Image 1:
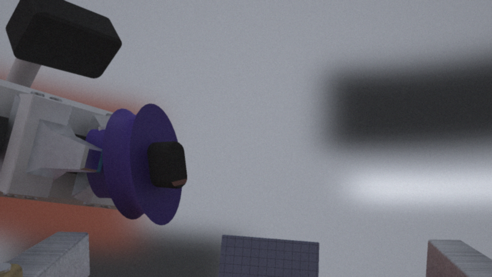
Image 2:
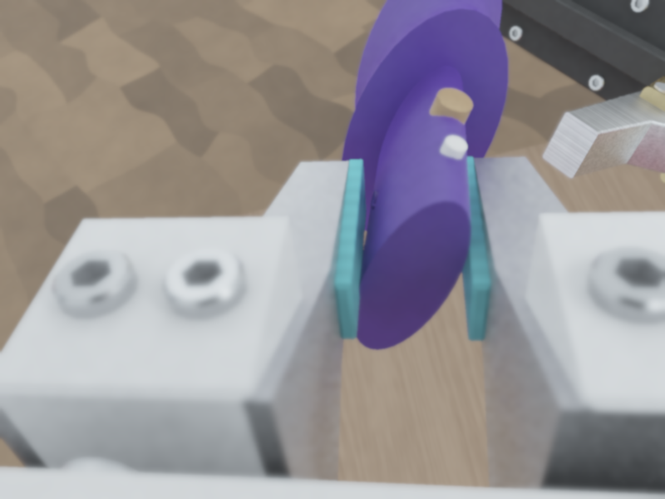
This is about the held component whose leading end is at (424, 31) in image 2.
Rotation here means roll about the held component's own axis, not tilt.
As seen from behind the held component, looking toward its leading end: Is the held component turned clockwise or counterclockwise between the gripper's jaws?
Clockwise
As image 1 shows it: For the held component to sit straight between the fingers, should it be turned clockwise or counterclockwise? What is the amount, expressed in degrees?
Clockwise, 19°
